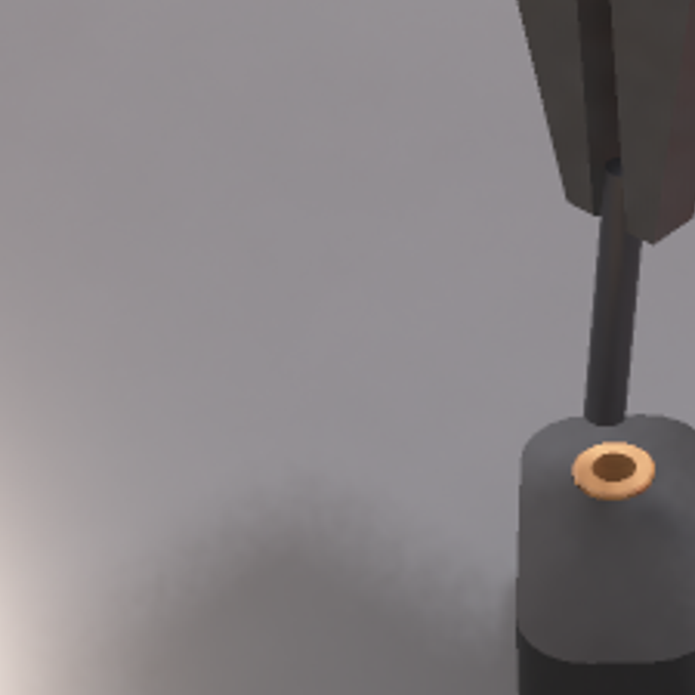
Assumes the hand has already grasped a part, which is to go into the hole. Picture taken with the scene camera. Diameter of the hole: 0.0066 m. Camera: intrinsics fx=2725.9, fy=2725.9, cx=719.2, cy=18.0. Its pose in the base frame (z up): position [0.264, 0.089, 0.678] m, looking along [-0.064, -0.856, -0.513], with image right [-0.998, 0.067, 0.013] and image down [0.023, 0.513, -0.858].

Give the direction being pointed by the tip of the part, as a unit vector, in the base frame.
[0.09, 0.09, -0.99]
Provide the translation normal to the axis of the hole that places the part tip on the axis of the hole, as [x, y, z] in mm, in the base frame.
[-1.3, 1.9, 0.0]
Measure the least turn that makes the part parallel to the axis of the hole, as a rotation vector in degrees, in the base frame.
[-5, 5, 0]
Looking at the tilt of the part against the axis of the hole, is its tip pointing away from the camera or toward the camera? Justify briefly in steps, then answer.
If it were straight, the part would be seen about 51° from end-on
It's seen about 56° from end-on
Its top leans 56 - 51 = 5° away from the camera, so its tip points toward the camera
Answer: Toward
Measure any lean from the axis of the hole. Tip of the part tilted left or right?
Left
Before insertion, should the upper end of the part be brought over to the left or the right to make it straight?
left
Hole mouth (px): (613, 467)
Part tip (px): (604, 414)
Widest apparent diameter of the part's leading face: 42 px
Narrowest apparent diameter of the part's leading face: 24 px
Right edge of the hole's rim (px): (636, 466)
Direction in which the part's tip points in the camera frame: [-0.09, 0.90, 0.43]
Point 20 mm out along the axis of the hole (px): (613, 359)
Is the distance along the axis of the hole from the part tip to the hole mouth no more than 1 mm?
No
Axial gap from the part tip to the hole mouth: 8.4 mm
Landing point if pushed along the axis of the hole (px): (605, 459)
